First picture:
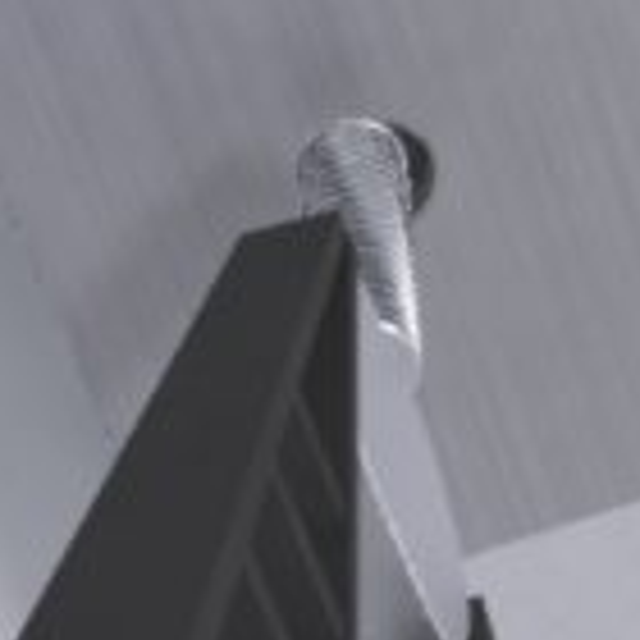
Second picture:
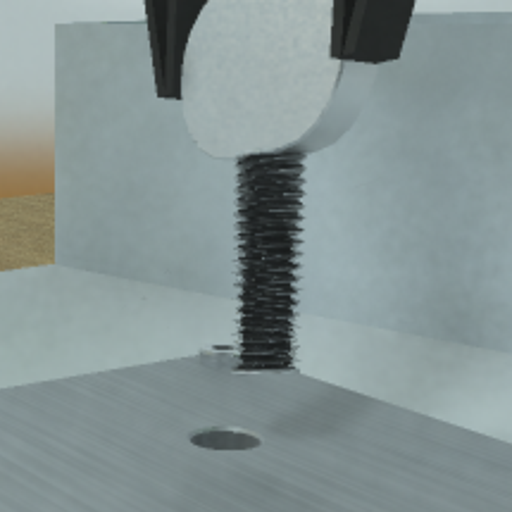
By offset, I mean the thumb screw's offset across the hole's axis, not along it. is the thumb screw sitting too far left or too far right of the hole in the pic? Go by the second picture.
too far right
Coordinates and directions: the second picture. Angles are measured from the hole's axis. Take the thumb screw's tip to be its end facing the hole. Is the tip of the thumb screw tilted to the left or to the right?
The tip is tilted to the right.
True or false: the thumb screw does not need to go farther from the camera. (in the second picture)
False
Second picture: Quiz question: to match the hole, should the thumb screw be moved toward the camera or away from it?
Away from it
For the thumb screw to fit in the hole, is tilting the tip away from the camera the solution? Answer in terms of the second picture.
Yes
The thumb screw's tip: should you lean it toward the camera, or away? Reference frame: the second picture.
away
